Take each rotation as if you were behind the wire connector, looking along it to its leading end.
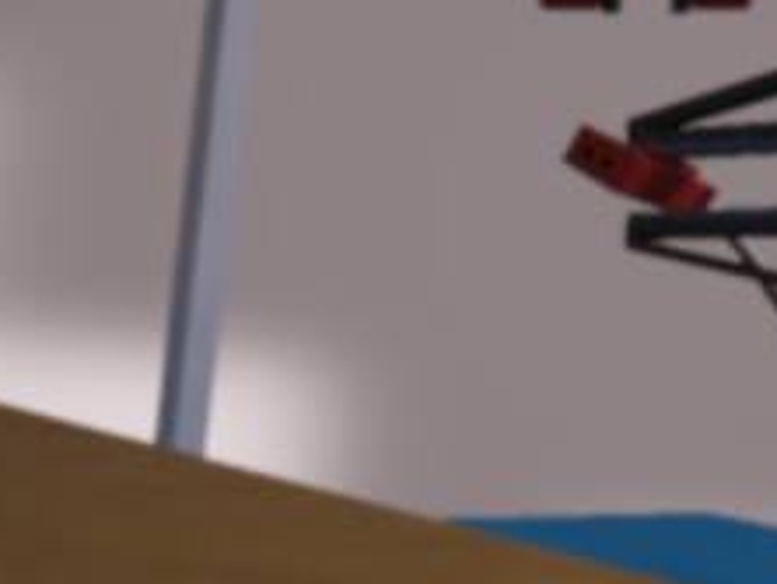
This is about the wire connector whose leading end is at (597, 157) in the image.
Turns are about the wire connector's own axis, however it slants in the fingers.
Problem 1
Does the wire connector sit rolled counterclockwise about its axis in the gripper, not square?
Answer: yes
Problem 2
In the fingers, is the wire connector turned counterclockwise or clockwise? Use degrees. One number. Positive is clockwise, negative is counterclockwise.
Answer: -32
